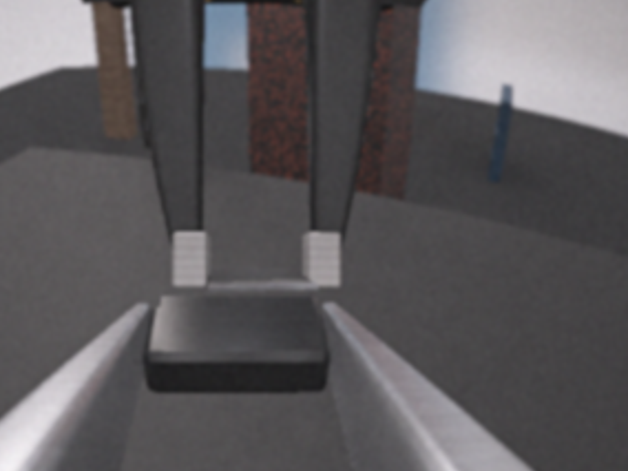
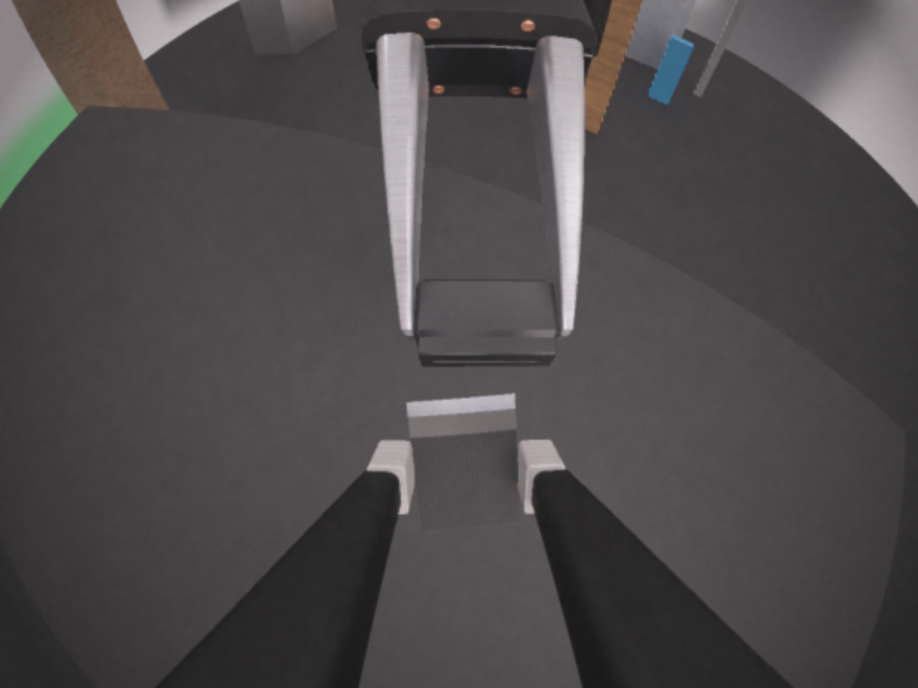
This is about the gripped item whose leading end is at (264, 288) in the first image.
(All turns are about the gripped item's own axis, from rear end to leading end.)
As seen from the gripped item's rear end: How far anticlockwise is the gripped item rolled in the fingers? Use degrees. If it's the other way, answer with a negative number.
-1

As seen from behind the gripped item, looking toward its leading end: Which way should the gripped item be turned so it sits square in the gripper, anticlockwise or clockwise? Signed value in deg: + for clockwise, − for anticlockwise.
-1
